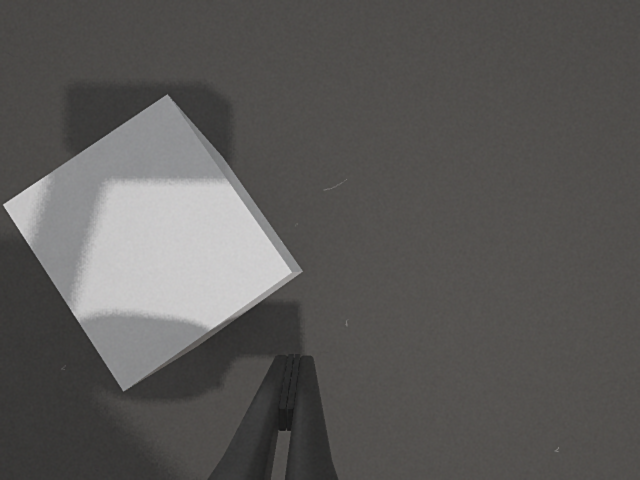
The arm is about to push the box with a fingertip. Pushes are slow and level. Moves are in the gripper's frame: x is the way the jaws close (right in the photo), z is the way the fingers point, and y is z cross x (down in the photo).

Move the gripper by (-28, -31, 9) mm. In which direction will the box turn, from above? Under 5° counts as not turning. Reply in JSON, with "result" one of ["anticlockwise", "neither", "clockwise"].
{"result": "neither"}

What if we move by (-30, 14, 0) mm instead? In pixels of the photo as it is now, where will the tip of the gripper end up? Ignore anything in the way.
(218, 394)

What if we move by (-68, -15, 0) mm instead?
(115, 323)

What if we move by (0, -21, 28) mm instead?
(299, 288)

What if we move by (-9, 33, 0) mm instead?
(271, 439)
